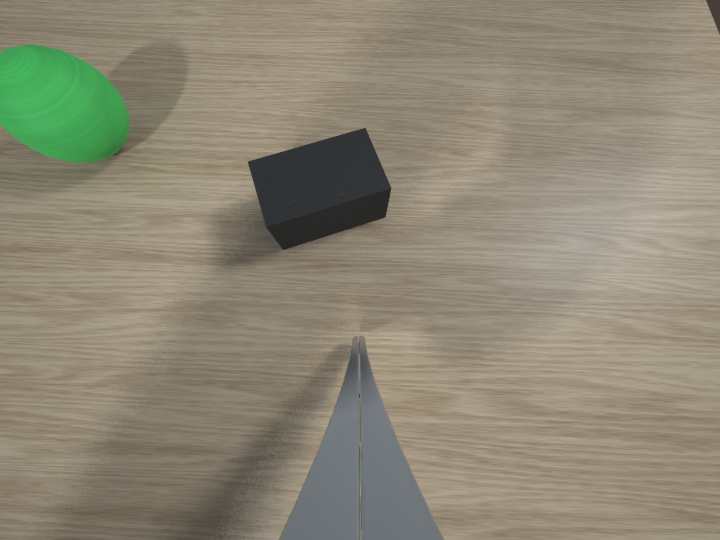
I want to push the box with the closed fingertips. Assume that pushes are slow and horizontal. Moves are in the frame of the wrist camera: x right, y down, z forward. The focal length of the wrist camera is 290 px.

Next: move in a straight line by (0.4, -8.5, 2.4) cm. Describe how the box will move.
It slides, and turns counterclockwise by about 25° (seen from above).
